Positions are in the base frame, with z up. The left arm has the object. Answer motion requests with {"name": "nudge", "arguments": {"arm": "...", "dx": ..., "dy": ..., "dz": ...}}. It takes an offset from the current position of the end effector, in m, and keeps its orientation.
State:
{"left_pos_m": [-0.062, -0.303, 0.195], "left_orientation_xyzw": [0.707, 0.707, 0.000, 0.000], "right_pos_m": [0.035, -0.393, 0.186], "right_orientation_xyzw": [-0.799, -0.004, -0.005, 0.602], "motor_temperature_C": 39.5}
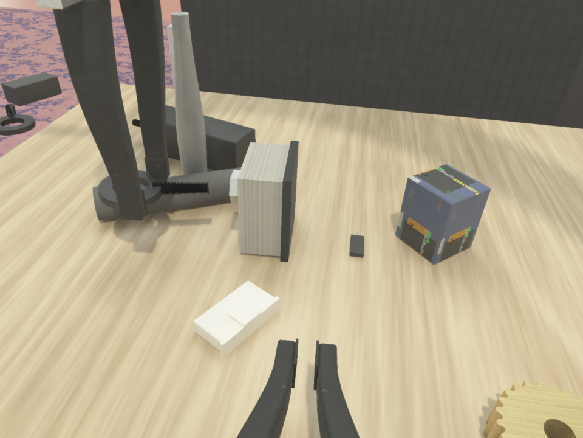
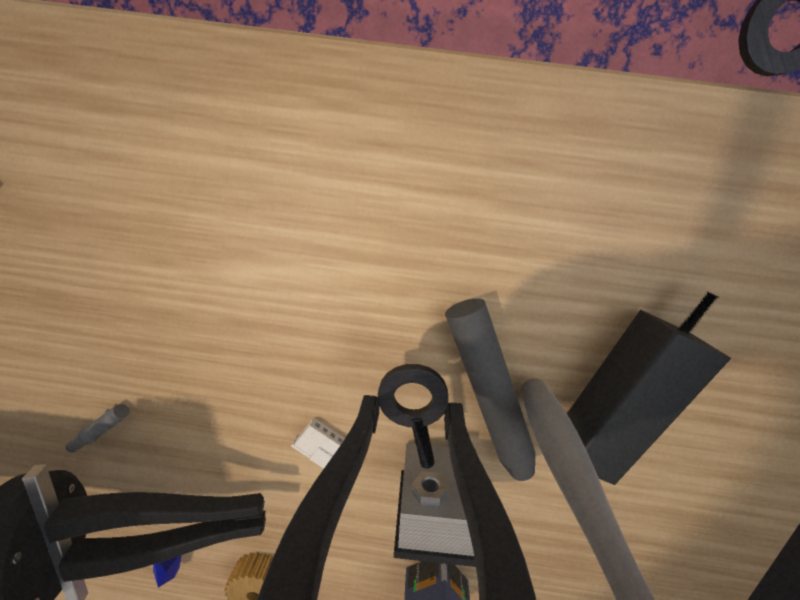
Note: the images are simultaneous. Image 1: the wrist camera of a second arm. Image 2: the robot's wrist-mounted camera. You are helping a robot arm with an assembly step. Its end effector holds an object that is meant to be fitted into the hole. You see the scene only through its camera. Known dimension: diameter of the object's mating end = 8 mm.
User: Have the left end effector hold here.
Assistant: {"name": "nudge", "arguments": {"arm": "left", "dx": 0.000, "dy": 0.000, "dz": 0.000}}

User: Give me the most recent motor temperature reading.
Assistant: 39.5 C
